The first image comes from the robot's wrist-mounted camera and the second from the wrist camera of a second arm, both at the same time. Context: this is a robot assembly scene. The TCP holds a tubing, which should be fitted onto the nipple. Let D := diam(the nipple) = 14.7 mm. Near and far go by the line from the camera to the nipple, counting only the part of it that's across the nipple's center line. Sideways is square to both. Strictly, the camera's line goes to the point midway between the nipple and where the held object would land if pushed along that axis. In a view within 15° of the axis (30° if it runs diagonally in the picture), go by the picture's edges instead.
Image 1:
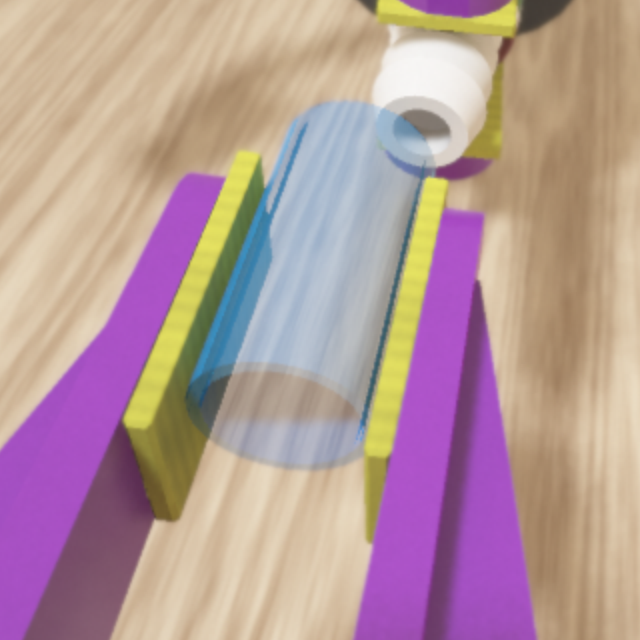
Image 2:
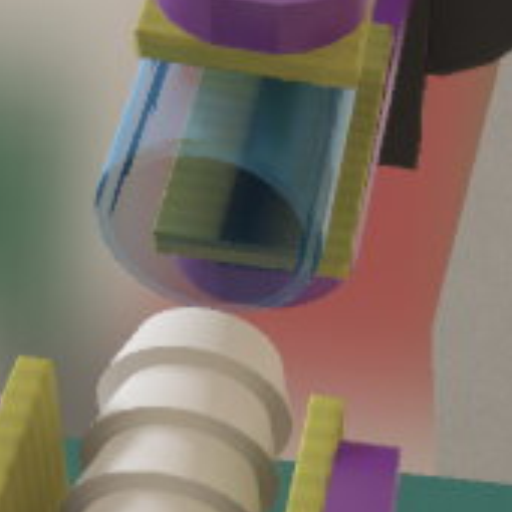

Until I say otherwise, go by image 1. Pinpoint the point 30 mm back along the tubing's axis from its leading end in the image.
[300, 360]

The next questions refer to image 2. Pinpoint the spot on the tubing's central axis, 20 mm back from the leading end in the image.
[251, 77]

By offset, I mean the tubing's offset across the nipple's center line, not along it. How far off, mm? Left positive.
2 mm

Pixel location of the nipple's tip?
[208, 360]

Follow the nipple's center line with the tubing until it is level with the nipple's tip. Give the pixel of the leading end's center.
[189, 304]

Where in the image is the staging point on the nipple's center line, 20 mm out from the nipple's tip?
[252, 189]

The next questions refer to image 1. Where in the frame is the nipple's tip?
[422, 132]

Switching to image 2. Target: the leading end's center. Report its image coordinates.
[208, 234]

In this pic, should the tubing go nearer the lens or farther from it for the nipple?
Farther

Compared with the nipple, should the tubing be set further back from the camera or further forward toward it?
Further back

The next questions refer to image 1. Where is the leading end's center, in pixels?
[361, 158]

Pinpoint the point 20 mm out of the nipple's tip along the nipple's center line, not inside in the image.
[391, 247]

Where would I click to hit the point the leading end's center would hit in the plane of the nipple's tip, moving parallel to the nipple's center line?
[374, 117]

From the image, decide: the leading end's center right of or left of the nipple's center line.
left

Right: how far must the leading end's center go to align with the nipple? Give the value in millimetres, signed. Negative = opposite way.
6
